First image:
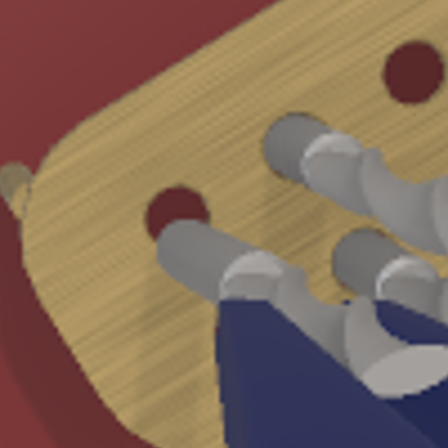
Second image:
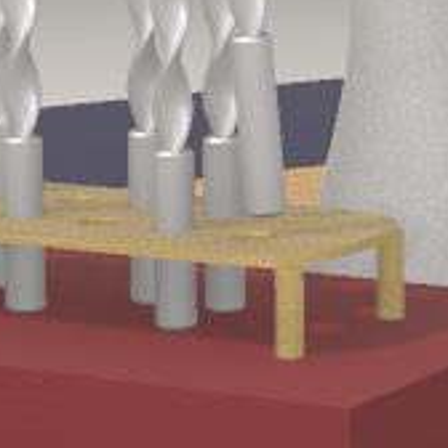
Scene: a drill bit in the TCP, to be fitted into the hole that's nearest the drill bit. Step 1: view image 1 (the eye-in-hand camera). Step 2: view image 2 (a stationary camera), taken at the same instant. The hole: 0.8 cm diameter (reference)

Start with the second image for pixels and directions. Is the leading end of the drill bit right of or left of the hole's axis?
Right
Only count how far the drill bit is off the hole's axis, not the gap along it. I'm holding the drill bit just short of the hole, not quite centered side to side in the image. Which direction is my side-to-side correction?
Leftward.
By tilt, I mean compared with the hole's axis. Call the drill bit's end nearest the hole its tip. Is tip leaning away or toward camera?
away
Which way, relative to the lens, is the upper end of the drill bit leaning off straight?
Toward the lens
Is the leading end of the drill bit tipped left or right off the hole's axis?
Right
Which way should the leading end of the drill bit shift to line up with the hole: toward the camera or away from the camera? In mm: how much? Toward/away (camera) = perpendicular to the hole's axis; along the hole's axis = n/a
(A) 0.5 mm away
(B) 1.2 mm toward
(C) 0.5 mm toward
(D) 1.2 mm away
B
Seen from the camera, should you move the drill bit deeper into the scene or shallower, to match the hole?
Shallower
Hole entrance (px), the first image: (179, 219)
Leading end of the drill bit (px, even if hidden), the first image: (185, 249)
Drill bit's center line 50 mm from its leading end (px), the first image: (310, 317)
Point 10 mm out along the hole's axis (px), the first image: (198, 235)
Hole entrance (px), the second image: (252, 236)
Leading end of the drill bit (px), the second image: (266, 213)
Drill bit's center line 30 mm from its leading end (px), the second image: (252, 53)
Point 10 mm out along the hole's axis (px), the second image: (252, 182)
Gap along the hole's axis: 4.1 mm
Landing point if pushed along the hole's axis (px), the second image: (267, 234)
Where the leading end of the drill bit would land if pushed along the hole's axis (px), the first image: (178, 242)
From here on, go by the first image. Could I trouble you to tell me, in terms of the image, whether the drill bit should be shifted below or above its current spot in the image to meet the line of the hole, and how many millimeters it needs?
Above, 2.9 mm
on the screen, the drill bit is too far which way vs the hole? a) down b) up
a
